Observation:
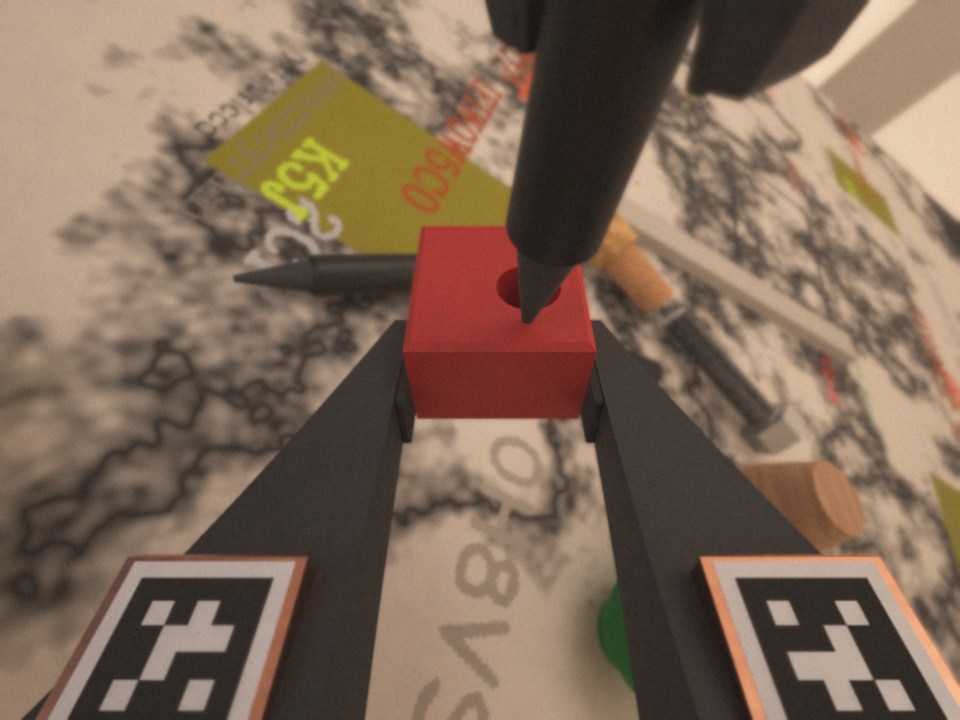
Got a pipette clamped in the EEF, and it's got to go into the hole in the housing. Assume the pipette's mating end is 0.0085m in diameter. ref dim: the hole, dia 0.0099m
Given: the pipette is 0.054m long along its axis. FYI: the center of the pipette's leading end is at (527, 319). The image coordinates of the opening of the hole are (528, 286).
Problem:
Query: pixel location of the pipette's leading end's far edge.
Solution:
(527, 314)

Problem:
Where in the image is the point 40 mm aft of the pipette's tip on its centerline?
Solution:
(619, 14)

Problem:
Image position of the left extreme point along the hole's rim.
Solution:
(496, 284)

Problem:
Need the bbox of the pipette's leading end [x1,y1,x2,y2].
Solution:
[521, 314, 532, 324]

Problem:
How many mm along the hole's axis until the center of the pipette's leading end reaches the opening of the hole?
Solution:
0.5 mm

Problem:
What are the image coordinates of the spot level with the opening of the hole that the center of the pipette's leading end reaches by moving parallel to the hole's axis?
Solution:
(526, 321)

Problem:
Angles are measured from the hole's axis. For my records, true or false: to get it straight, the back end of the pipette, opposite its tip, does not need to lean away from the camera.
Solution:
False

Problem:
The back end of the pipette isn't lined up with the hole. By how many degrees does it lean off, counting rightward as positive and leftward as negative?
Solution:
+7°

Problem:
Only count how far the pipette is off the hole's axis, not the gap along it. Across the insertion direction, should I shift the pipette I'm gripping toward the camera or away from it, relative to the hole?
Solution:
I should shift it away from the camera.

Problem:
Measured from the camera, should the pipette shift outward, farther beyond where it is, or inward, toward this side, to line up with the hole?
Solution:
Outward
